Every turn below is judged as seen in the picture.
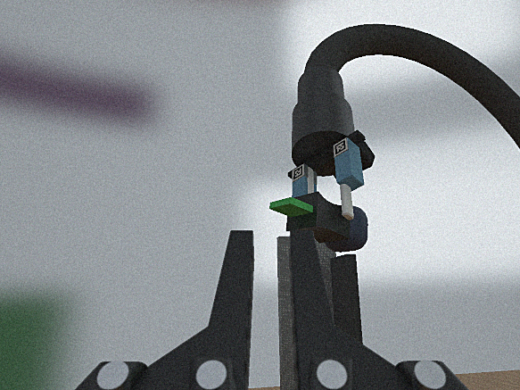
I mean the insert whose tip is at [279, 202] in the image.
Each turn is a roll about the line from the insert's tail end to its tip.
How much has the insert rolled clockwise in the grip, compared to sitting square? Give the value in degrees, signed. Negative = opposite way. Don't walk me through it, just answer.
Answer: 16
